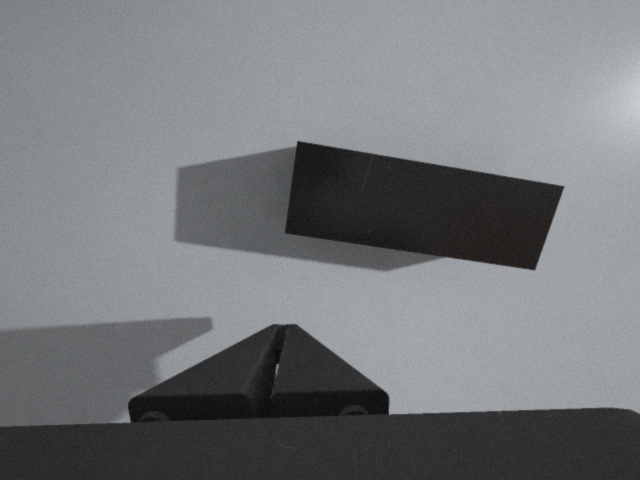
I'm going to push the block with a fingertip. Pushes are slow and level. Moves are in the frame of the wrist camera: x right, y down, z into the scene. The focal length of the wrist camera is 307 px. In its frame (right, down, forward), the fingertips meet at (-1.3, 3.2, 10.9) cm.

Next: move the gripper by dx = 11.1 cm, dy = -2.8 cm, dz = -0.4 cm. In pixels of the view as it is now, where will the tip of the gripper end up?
(605, 251)

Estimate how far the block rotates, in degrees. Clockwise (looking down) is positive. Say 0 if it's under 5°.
0

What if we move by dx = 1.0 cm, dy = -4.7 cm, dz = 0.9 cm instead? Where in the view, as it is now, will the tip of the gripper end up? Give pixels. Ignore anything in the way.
(311, 201)

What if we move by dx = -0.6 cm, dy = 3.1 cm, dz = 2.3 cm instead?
(276, 385)
